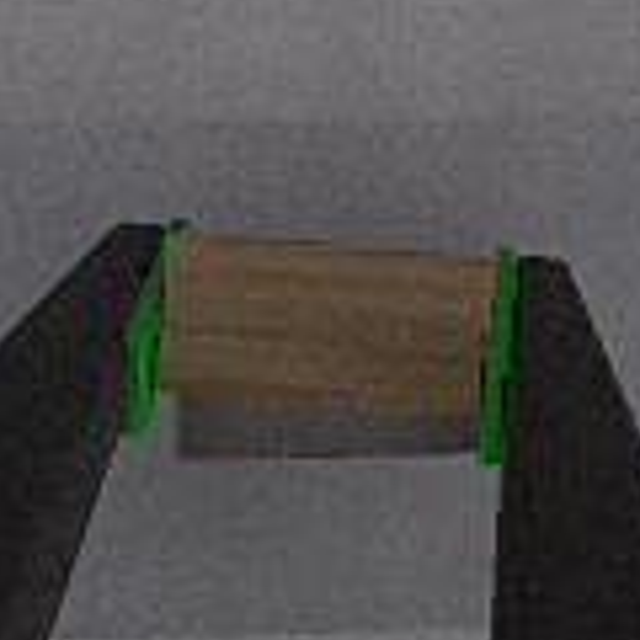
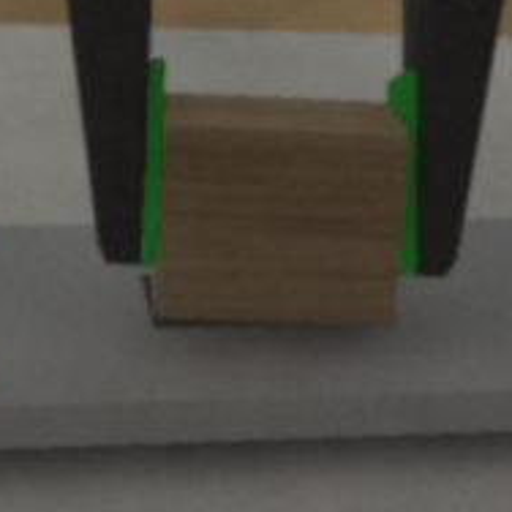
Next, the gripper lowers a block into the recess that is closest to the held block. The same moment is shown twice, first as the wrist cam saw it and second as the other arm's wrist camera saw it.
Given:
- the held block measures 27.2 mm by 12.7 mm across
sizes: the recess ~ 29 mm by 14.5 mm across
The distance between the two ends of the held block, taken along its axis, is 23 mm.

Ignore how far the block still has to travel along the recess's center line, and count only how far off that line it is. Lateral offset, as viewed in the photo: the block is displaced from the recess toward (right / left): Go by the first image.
Right

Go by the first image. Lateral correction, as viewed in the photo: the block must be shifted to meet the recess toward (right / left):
Left

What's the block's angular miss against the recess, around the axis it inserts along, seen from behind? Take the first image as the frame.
6 degrees clockwise

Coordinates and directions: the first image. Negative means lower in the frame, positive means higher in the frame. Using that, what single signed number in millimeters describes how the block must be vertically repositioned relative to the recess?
-6.0 mm

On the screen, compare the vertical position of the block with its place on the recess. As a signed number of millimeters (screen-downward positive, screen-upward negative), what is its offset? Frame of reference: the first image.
-6.0 mm

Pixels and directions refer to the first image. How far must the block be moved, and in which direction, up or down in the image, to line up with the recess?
6.0 mm down
